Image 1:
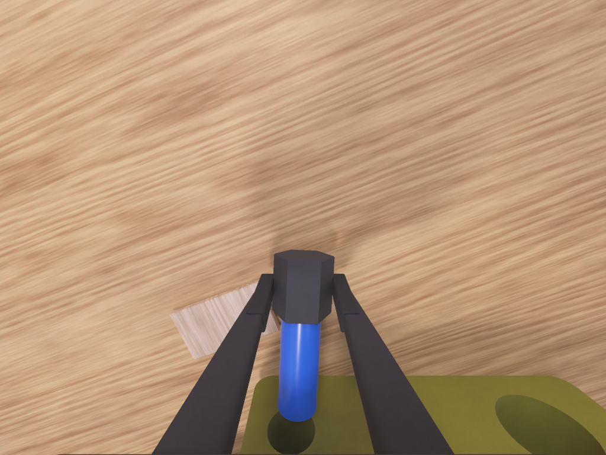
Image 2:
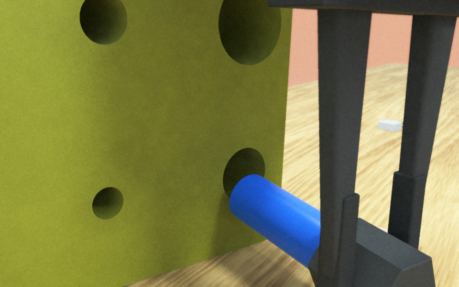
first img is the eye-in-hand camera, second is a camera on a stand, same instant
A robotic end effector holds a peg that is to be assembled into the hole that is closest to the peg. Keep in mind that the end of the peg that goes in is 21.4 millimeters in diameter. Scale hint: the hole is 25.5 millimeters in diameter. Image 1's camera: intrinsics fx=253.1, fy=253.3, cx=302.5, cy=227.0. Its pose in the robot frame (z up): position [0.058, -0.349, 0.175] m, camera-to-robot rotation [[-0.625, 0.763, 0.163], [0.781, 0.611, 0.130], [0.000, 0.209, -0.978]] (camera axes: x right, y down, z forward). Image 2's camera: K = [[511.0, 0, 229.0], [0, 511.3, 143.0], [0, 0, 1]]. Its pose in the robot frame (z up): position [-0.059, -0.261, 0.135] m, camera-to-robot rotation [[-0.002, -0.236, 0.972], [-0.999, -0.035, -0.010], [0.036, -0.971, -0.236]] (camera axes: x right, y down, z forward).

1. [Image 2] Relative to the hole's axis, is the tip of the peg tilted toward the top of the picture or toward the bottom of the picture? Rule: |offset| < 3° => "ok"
Up

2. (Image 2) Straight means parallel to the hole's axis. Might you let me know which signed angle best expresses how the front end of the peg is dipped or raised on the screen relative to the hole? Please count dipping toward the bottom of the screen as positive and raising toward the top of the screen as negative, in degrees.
-7°

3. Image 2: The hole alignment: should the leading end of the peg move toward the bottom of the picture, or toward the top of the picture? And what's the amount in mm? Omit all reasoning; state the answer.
Up, 8.3 mm

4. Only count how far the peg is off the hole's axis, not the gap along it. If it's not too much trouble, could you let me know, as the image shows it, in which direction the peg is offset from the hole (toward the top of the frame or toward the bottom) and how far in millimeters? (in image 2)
Toward the bottom of the frame, 8.3 mm
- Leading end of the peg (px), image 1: (297, 405)
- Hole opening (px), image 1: (291, 429)
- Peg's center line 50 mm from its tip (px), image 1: (301, 318)
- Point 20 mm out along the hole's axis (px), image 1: (290, 397)
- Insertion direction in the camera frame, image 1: [0.00, 0.98, 0.21]
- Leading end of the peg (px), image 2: (248, 196)
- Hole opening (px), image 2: (244, 174)
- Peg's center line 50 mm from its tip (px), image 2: (330, 249)
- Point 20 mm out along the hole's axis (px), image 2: (274, 186)
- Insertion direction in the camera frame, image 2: [-0.63, -0.21, 0.75]
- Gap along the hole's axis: 6.8 mm
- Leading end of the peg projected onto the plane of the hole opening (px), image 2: (238, 192)
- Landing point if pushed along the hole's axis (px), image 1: (297, 415)
